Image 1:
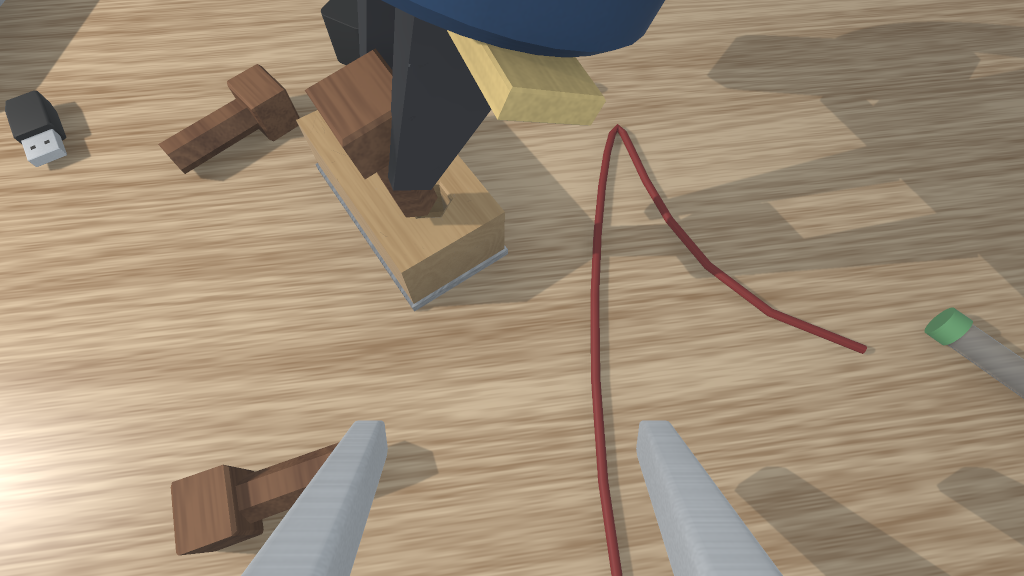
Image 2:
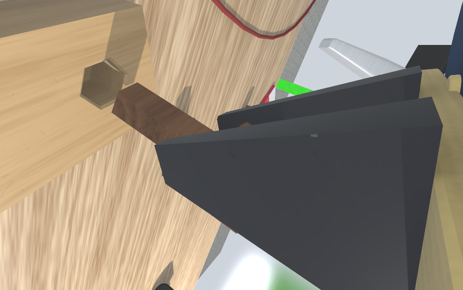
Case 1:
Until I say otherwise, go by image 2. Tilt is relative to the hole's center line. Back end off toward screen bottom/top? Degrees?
Toward screen bottom, 4°
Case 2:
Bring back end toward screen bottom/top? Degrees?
Toward screen top, 4°
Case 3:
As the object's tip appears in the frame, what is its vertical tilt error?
Tip tilted up
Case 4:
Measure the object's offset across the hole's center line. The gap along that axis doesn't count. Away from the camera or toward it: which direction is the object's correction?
Toward the camera.
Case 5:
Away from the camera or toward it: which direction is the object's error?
Away from the camera.
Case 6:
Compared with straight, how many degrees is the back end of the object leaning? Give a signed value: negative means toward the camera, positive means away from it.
+7°
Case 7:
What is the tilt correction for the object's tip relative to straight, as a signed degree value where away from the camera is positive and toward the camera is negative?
+7°
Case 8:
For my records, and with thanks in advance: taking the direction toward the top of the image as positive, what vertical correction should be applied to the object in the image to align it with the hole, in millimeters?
+1 mm
